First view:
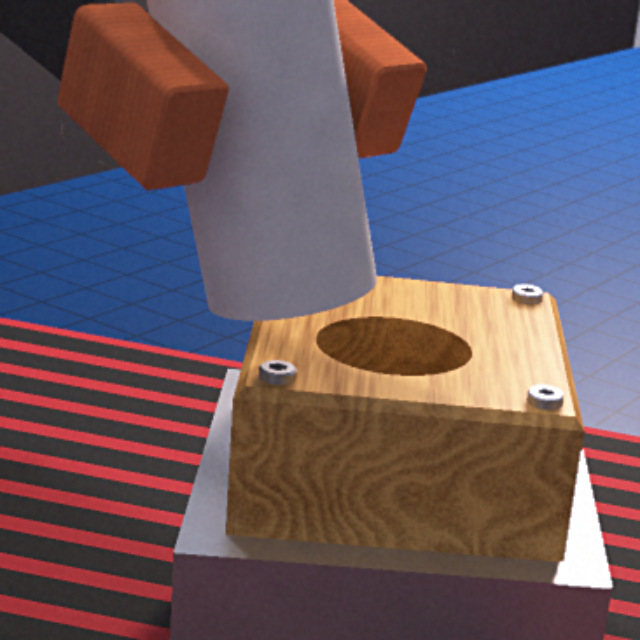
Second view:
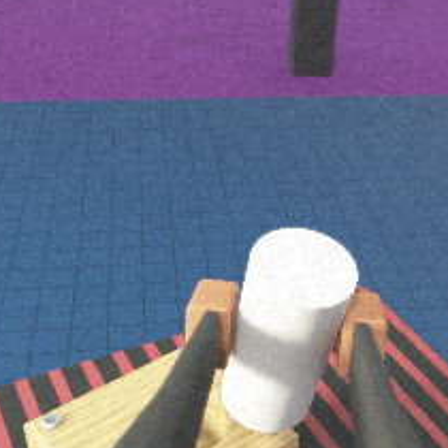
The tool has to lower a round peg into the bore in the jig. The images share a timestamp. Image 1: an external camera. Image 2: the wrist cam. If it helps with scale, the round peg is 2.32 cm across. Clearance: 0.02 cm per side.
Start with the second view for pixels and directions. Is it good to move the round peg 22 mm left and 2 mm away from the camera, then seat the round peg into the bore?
No. Swing the round peg's upper end 7° left and 12° away from the camera, pivoting on its lower end. Then make that move, and slide it straight in.
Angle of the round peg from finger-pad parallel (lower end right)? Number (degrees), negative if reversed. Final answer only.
-8
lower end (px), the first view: (293,291)
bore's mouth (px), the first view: (394,345)
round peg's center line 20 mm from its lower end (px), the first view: (267,148)
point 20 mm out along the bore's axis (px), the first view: (407,217)
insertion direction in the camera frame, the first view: [-0.13, 0.90, 0.41]
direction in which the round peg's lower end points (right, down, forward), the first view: [0.11, 0.91, 0.40]
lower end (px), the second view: (266,393)
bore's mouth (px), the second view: (183,423)
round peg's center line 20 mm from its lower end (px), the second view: (280,346)
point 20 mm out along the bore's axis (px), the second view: (181,367)
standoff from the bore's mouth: 13 mm
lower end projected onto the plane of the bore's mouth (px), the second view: (264,427)
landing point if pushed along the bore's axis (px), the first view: (287,375)
